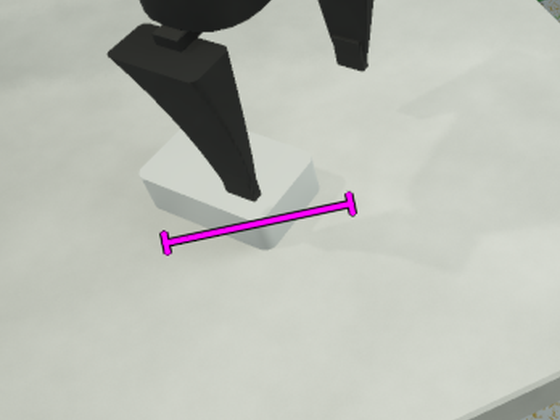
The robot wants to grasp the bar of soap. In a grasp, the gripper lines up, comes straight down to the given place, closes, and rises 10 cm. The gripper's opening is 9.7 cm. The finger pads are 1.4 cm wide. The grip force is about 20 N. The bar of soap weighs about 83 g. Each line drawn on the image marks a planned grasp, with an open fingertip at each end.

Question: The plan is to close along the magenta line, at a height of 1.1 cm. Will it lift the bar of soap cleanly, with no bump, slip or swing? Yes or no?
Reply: No
